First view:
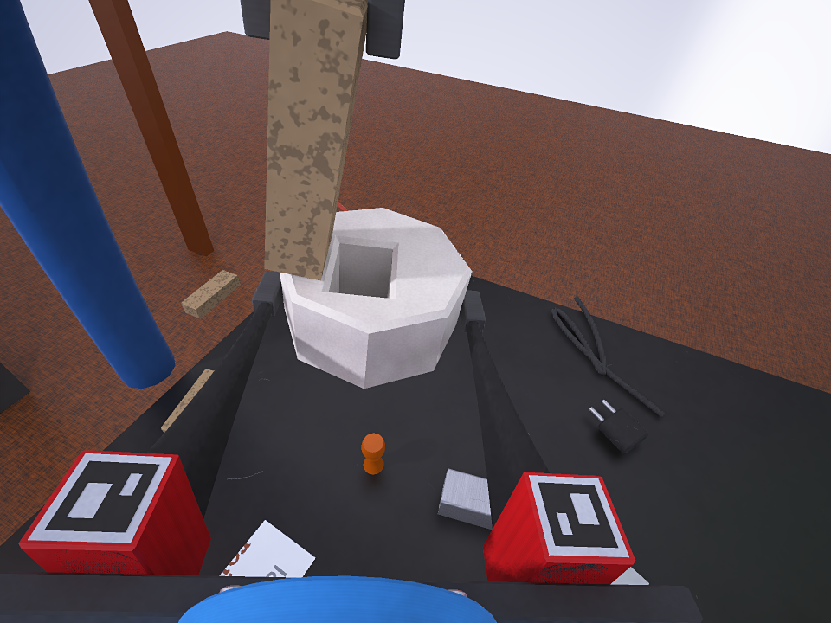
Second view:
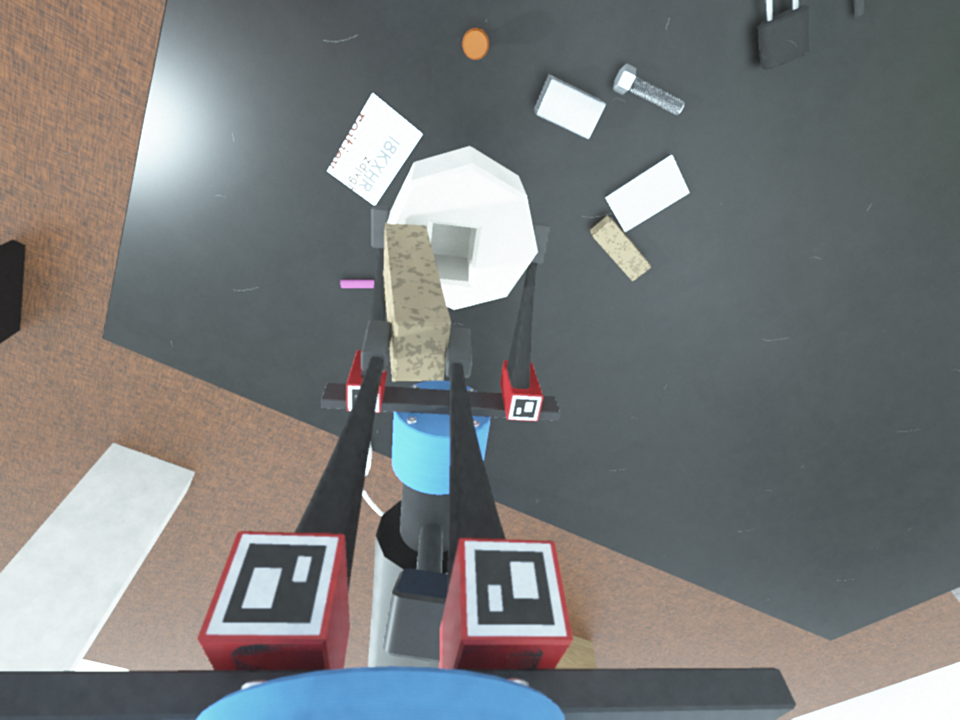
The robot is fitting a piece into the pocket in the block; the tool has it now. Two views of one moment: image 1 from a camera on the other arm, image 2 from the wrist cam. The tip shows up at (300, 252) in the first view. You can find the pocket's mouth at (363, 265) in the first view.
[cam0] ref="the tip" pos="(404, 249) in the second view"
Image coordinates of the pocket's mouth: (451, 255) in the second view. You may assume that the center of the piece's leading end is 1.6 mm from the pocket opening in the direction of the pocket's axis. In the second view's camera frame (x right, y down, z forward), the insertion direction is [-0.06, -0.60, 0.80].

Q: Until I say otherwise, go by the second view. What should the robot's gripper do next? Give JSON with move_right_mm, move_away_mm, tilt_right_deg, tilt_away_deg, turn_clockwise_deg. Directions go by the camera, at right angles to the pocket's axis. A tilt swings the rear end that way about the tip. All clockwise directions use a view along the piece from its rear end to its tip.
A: {"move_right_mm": 20.5, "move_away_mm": 1.2, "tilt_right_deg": -8, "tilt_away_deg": -2, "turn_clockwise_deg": 0}

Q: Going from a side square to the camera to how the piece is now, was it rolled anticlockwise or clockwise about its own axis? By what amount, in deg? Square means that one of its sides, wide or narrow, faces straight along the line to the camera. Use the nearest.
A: 11° clockwise
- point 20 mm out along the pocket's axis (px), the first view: (366, 212)
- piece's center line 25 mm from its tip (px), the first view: (307, 185)
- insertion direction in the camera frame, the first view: [-0.13, 0.70, 0.70]
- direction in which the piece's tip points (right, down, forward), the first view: [-0.27, 0.65, 0.70]
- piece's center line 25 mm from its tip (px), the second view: (408, 279)
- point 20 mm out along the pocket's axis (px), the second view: (452, 276)
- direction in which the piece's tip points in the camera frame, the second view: [-0.19, -0.63, 0.75]
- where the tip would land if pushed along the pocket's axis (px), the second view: (404, 248)
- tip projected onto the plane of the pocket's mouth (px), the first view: (300, 256)
